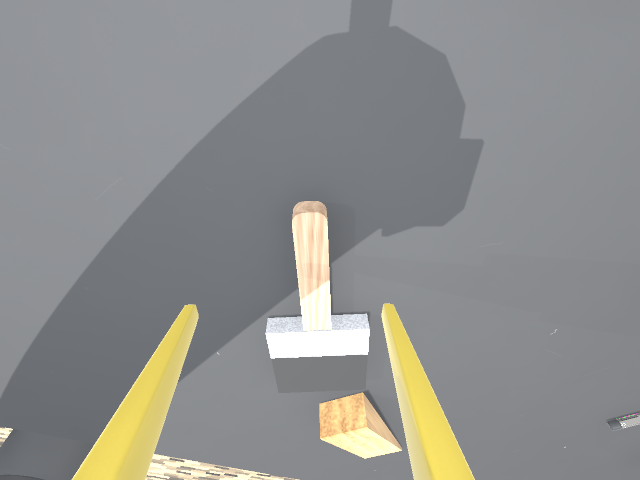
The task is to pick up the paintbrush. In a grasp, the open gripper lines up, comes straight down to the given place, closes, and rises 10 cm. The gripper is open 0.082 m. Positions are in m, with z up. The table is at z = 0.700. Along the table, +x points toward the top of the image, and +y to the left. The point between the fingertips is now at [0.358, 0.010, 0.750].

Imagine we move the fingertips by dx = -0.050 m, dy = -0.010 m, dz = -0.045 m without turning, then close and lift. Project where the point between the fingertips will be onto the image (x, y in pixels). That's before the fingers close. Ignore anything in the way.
[314, 312]

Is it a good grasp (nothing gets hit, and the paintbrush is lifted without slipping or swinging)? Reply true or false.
true
